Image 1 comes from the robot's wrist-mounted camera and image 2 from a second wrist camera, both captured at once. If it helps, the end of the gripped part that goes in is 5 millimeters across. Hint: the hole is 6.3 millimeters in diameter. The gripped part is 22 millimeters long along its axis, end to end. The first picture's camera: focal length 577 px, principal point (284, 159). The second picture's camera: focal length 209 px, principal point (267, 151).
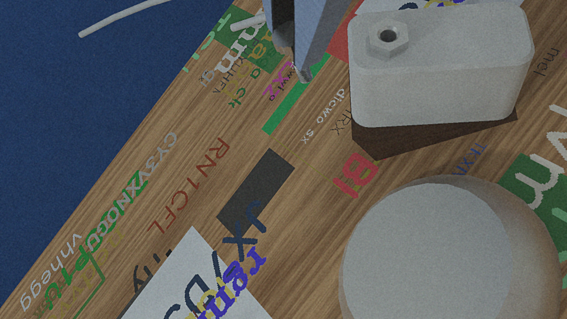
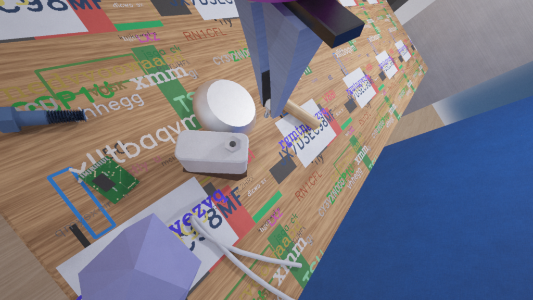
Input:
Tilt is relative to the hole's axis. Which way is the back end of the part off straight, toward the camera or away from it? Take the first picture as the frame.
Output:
Away from the camera, by 4.0°.
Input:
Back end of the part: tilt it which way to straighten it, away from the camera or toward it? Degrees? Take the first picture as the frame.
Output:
Toward the camera, 4.0°
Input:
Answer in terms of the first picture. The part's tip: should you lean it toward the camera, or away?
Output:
away
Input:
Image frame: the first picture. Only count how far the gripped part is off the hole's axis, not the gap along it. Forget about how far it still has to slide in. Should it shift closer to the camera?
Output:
No
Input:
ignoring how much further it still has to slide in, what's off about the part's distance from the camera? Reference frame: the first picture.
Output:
it's too close
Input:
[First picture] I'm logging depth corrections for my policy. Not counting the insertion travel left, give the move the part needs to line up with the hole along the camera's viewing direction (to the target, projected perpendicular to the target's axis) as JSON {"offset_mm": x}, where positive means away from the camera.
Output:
{"offset_mm": 26.5}
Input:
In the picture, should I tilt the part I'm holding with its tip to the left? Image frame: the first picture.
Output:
Yes
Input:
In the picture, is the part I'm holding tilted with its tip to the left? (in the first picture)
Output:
No
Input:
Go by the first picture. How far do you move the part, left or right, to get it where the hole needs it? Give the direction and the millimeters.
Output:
30.4 mm right
